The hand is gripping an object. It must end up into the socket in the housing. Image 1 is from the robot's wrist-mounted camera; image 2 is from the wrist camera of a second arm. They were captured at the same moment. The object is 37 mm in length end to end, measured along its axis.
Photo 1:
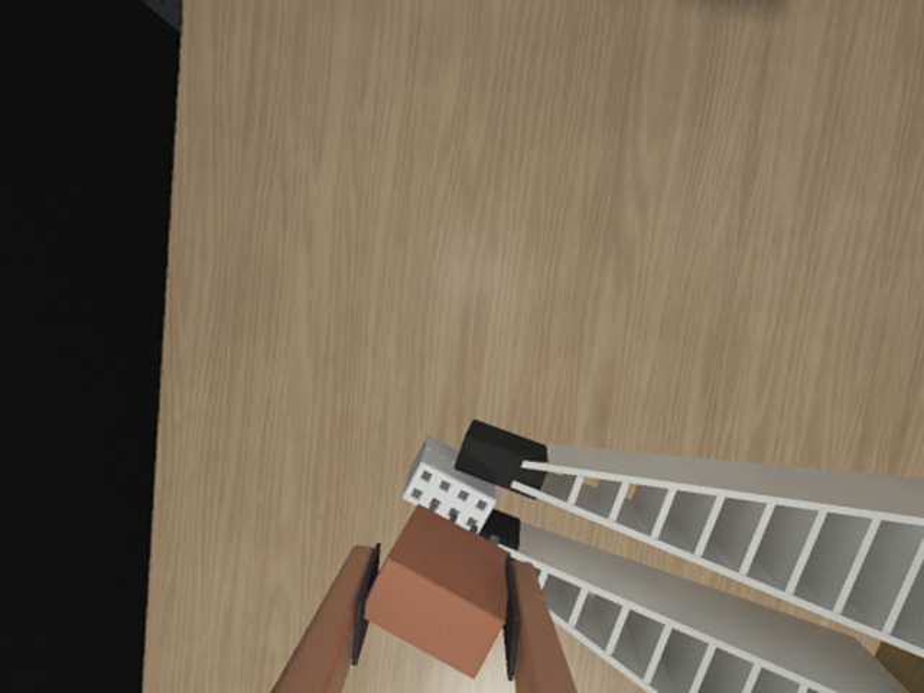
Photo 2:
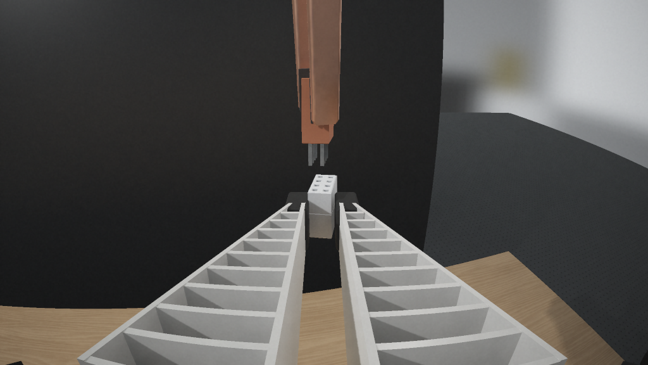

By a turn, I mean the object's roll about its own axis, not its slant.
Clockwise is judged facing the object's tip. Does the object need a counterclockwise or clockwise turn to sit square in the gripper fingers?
Clockwise
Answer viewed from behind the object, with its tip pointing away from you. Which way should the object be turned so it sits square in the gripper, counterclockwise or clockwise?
Counterclockwise
